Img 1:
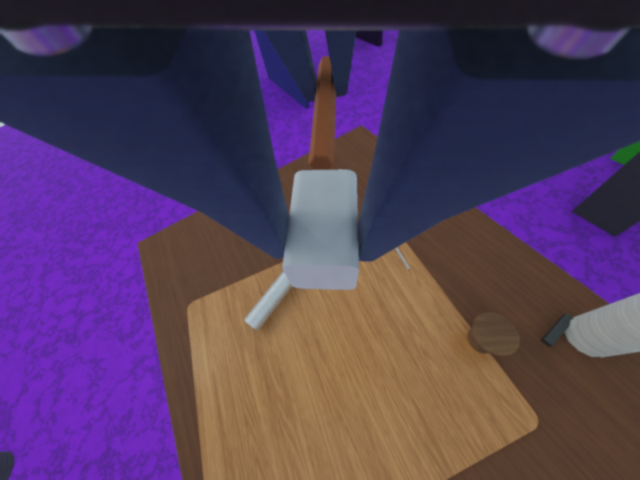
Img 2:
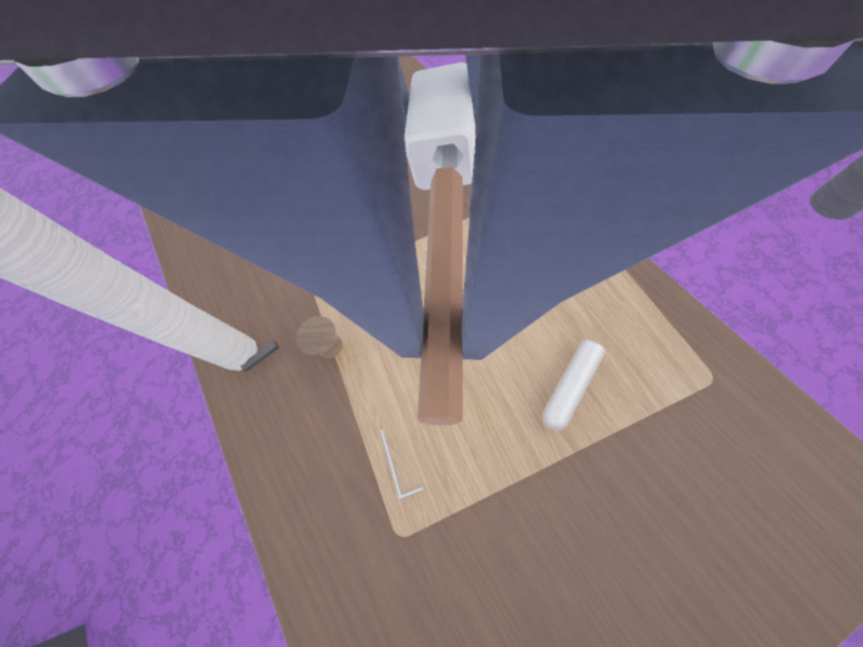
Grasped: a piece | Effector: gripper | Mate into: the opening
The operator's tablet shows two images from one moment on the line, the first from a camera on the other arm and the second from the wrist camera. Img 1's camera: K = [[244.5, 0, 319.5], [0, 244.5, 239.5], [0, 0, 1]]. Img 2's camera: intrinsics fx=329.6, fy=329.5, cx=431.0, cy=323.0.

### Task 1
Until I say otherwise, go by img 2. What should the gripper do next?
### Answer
It's lined up and straight, so push it straight in.
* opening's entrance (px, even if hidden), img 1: (319, 184)
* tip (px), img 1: (321, 165)
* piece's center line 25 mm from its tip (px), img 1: (323, 129)
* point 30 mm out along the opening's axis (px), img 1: (322, 137)
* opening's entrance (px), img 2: (447, 157)
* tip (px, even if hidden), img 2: (446, 177)
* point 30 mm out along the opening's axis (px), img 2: (445, 216)
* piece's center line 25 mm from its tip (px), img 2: (445, 231)
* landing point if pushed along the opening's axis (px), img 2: (447, 157)
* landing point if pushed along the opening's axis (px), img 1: (319, 184)
